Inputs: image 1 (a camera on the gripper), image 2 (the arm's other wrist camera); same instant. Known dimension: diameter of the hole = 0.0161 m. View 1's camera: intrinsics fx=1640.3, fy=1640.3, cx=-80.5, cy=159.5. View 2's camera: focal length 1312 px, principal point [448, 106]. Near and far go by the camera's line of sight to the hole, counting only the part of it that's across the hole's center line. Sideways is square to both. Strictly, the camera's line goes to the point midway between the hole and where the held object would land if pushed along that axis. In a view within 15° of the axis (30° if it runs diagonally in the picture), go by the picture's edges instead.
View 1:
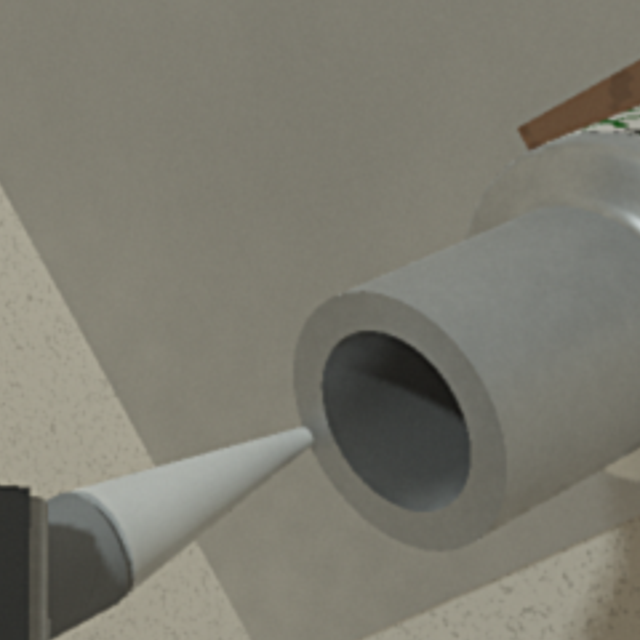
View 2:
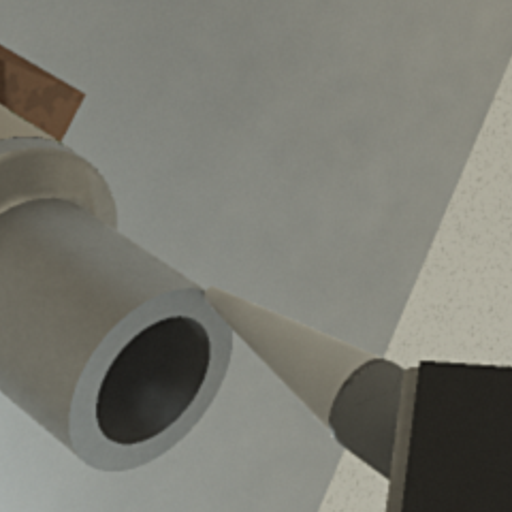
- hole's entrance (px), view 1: [393, 421]
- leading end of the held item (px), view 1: [305, 437]
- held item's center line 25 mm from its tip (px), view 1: [94, 545]
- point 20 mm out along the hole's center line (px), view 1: [218, 507]
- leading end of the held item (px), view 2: [210, 293]
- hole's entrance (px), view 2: [155, 380]
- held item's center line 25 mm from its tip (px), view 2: [363, 400]
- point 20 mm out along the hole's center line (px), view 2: [275, 470]
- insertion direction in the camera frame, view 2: [-0.75, -0.36, 0.55]
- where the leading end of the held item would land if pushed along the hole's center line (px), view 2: [209, 293]
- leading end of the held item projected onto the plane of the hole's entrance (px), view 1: [306, 436]

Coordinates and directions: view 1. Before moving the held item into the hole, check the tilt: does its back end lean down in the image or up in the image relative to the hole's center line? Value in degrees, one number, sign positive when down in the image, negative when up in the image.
1

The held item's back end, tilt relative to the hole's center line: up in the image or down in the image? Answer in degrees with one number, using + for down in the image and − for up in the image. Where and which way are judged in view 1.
1

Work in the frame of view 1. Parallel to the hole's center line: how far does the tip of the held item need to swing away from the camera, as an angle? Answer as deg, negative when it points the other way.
-1

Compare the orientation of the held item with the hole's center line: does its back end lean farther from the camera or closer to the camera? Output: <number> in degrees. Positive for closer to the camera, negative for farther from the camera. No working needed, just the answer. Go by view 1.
1

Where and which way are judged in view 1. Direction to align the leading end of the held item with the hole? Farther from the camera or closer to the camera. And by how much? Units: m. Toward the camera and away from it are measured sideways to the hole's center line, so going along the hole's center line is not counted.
closer, 0.011 m

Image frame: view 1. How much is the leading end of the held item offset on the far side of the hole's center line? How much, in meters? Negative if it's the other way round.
0.011

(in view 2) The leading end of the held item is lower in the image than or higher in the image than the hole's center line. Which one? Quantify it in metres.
higher, 0.011 m
